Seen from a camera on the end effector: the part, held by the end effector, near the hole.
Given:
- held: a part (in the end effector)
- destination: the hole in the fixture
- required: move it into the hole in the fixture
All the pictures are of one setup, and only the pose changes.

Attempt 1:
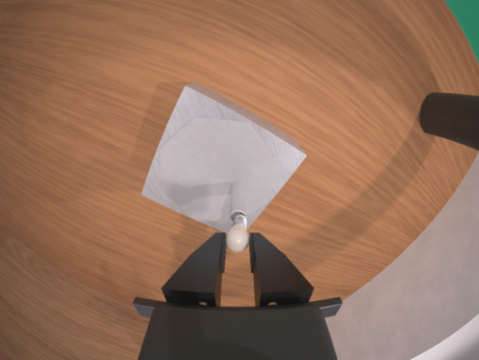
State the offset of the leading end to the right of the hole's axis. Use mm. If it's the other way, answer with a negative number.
2

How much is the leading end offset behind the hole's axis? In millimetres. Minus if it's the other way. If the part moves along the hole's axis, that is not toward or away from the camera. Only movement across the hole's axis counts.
1

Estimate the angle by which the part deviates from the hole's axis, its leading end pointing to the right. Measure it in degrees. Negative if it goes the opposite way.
6
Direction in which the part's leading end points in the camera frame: [0.10, -0.51, 0.85]
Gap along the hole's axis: 2 mm

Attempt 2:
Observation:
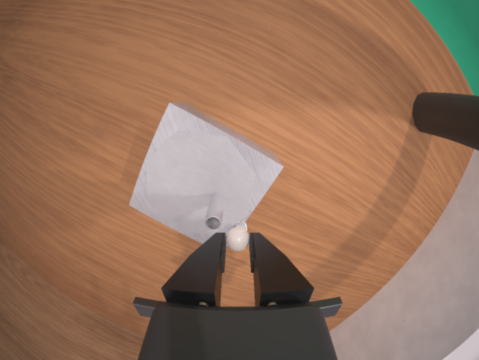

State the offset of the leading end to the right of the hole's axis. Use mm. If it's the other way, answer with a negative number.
25

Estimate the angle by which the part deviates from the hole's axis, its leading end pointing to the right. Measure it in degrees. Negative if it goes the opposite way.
8
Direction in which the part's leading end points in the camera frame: [0.12, -0.22, 0.97]
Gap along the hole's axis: 3 mm

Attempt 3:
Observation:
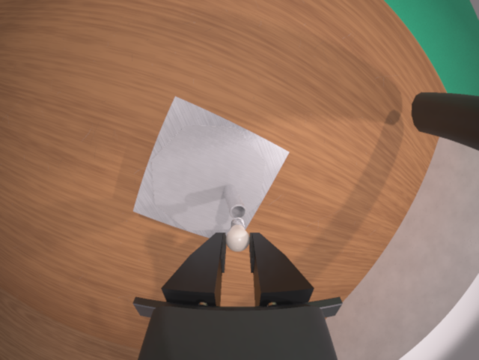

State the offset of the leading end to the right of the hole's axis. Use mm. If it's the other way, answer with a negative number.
-4

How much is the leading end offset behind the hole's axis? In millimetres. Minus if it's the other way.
5

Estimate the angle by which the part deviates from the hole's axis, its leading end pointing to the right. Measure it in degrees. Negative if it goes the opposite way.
11
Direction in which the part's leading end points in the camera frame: [0.00, -0.38, 0.93]
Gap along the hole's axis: 8 mm

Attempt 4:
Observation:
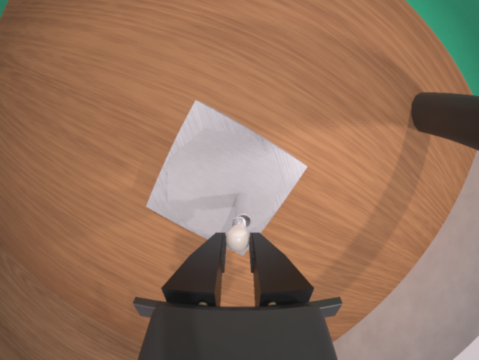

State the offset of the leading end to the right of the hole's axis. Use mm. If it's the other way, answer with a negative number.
-4

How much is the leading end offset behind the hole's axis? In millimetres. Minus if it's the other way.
0

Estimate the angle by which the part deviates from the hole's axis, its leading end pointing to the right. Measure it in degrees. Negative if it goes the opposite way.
4
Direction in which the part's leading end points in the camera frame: [0.06, -0.42, 0.91]
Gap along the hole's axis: 1 mm

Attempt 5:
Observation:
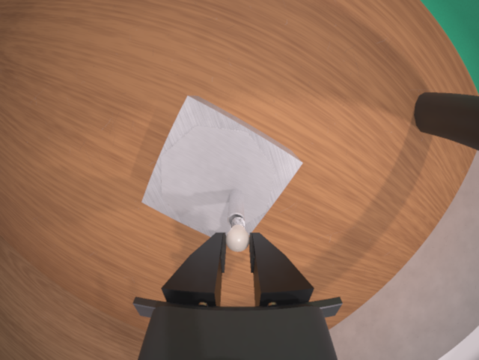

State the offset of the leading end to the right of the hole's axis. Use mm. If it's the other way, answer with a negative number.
2

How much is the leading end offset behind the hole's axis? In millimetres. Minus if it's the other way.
1

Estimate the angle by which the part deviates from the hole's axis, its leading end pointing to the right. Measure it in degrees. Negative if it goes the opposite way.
1
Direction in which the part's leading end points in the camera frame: [0.02, -0.40, 0.92]
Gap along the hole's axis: 2 mm

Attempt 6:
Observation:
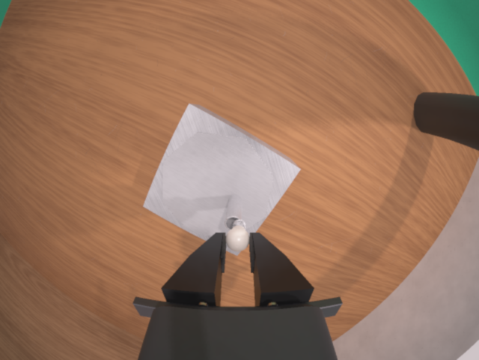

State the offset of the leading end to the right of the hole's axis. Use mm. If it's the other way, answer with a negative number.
6

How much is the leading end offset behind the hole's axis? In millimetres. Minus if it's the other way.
-1

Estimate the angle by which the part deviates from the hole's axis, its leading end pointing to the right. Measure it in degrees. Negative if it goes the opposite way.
2
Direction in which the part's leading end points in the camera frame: [0.06, -0.28, 0.96]
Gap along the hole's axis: 3 mm

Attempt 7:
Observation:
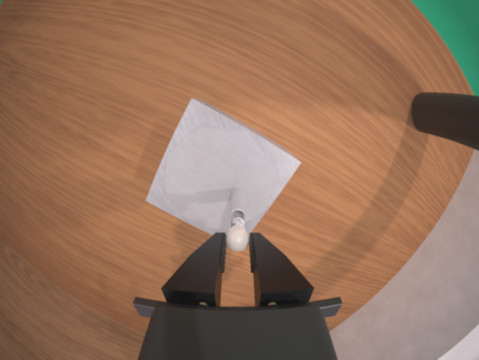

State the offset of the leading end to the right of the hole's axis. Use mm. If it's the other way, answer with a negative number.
0

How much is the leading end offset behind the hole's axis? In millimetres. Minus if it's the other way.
0

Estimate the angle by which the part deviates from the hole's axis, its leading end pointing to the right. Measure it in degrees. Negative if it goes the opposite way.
0
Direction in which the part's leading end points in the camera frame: [0.00, -0.38, 0.93]
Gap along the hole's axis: 11 mm
